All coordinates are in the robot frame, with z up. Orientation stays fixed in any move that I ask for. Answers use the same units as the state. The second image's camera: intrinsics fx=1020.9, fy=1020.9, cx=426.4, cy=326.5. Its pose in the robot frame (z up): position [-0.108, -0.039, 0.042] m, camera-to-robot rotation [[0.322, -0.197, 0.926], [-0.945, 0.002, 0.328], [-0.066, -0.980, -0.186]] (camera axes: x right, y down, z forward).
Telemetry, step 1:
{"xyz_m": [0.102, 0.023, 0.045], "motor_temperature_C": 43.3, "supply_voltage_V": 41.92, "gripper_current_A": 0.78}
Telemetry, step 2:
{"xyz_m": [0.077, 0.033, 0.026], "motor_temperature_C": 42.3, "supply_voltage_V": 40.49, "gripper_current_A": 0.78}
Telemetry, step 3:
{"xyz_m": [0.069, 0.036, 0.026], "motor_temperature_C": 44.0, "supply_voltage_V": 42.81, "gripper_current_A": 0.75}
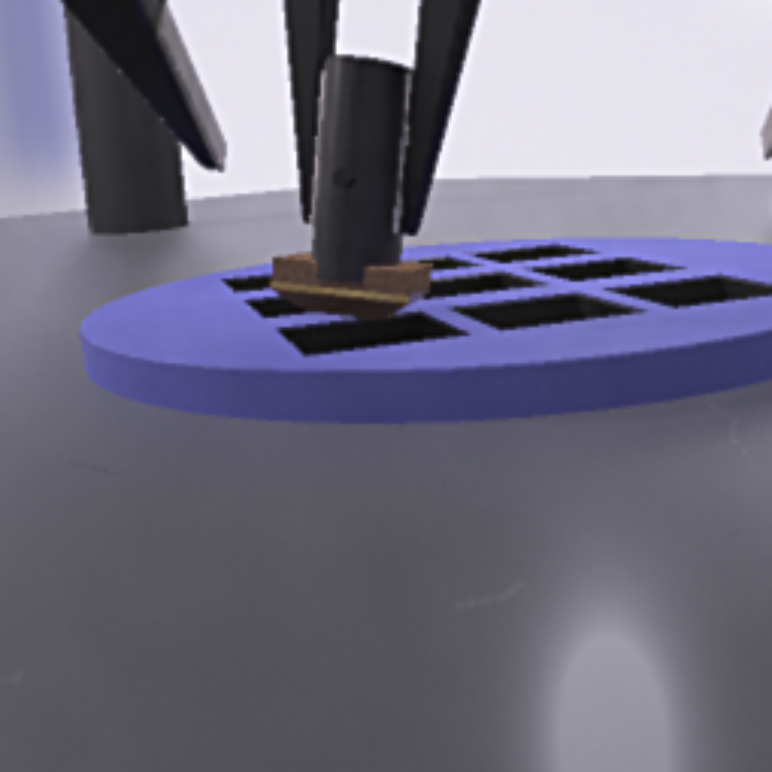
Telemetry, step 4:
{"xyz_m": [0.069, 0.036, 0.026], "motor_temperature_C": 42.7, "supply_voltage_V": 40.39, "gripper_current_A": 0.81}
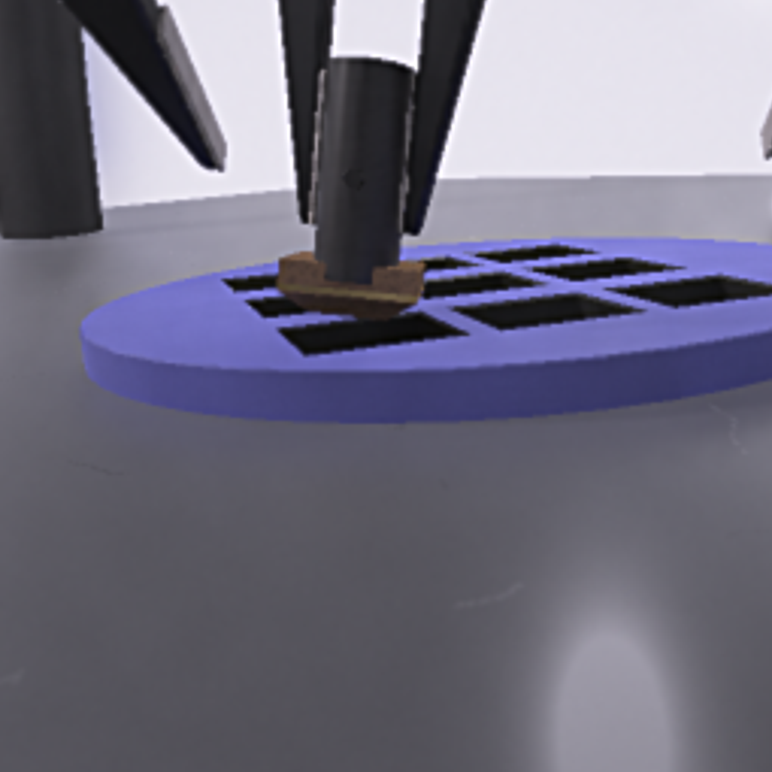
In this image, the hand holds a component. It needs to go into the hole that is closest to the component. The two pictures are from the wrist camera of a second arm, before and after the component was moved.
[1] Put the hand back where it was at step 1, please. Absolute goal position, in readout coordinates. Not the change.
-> [0.102, 0.023, 0.045]
